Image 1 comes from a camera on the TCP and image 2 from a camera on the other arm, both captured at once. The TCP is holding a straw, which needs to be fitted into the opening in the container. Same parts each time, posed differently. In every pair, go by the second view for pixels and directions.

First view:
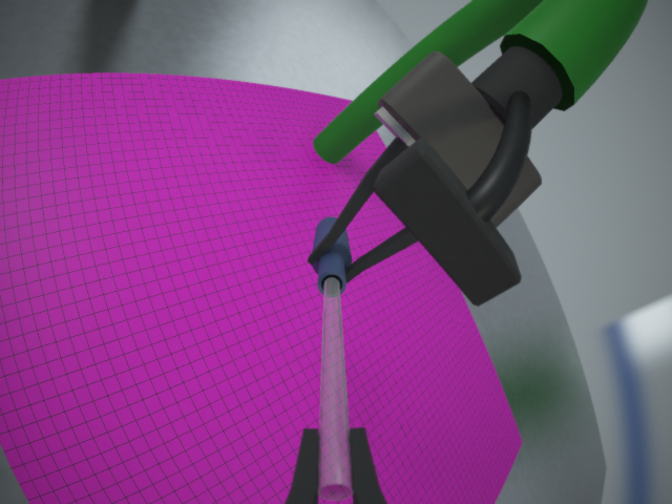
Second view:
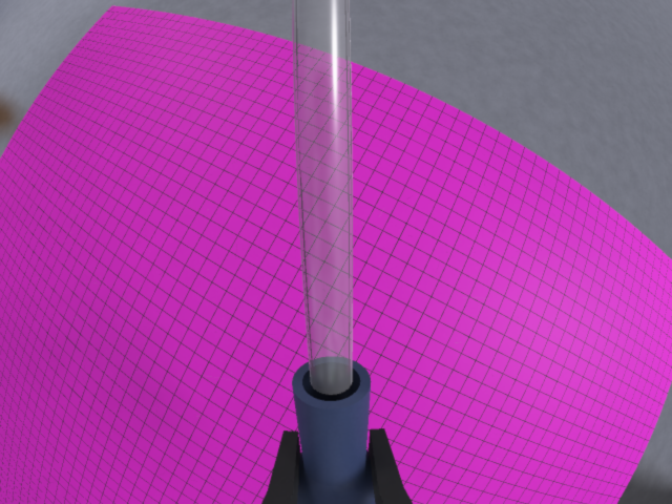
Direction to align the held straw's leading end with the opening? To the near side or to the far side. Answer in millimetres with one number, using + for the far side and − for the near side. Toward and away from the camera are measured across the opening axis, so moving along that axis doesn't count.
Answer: 0.0

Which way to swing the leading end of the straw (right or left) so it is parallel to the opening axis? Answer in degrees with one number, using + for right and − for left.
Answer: 0

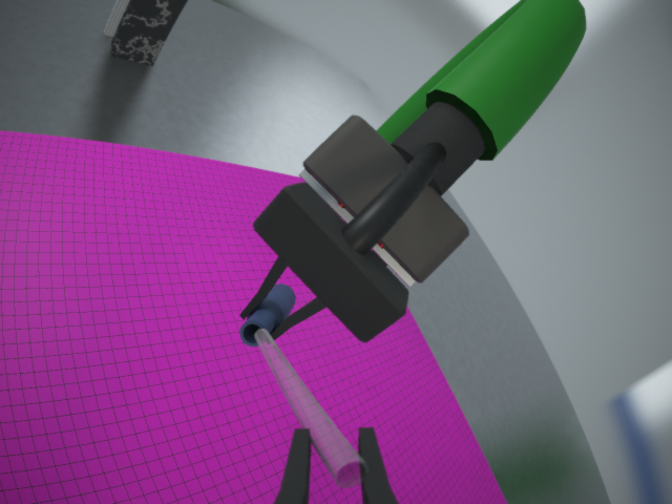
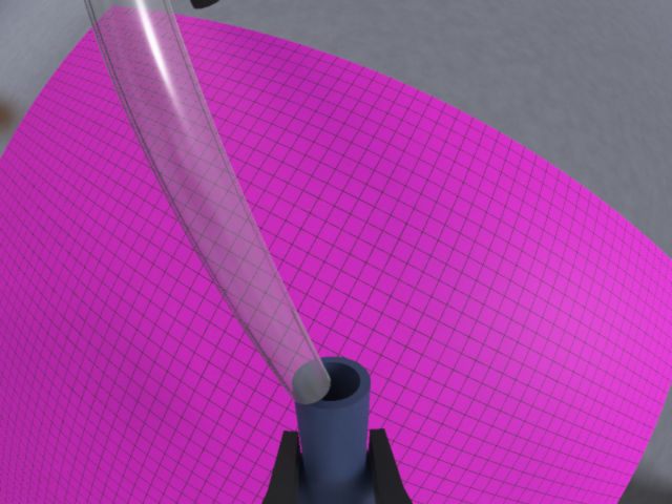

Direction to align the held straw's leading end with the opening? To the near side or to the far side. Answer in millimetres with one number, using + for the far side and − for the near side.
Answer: 3.9

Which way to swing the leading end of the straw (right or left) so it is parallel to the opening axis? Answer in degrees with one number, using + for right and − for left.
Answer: -14

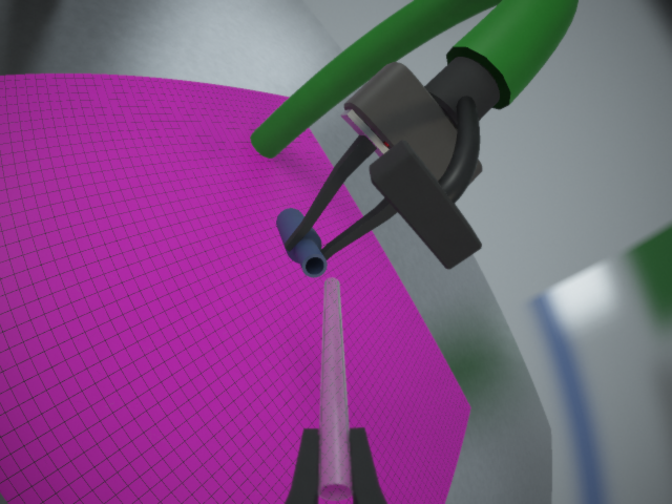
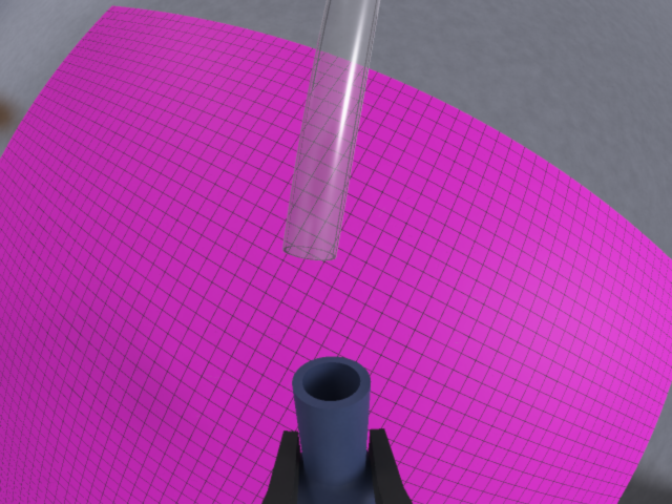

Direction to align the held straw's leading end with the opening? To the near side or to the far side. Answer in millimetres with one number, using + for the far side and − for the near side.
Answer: 2.4

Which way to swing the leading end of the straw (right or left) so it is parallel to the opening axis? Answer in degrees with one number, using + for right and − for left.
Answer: 11

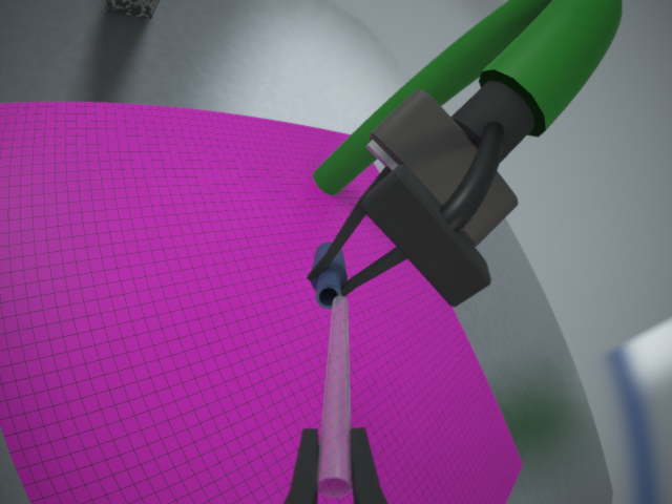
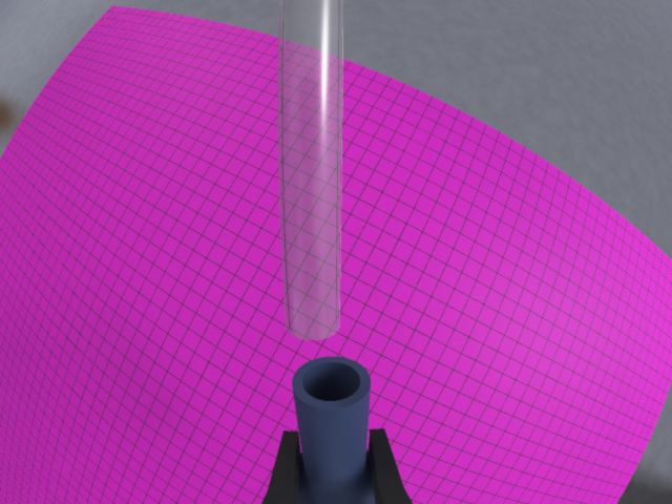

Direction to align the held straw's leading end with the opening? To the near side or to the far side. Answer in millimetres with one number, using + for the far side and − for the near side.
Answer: 6.9

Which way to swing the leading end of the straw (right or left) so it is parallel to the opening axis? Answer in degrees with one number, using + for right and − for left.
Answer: 2

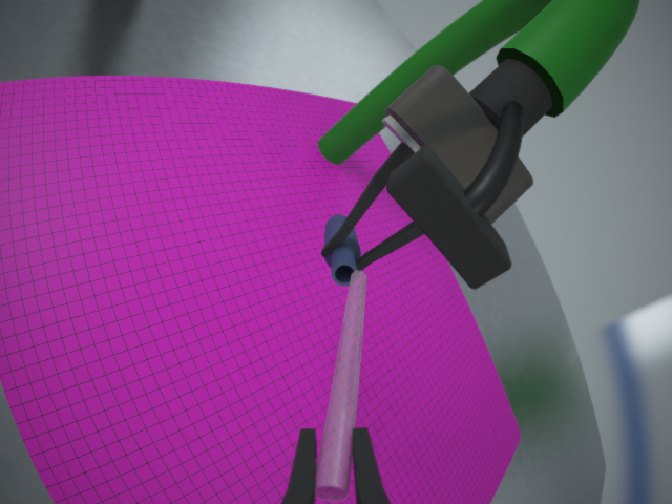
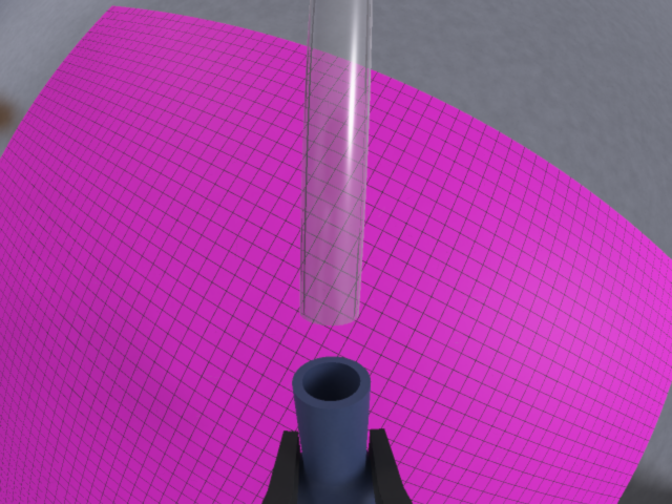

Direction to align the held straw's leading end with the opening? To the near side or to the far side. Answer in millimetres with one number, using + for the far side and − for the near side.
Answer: 9.9

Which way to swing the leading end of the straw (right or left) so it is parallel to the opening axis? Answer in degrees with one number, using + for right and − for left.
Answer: 3

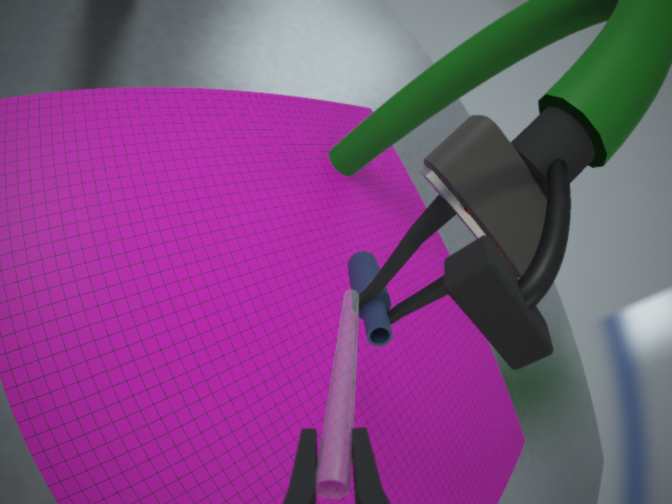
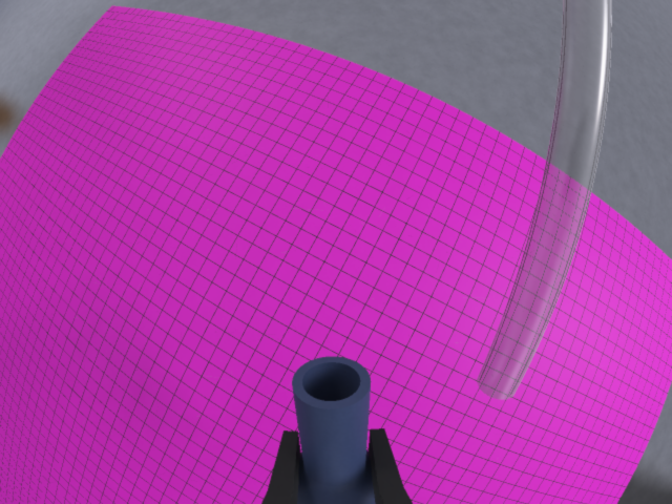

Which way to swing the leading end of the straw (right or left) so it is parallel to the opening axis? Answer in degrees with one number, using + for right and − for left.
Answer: 7
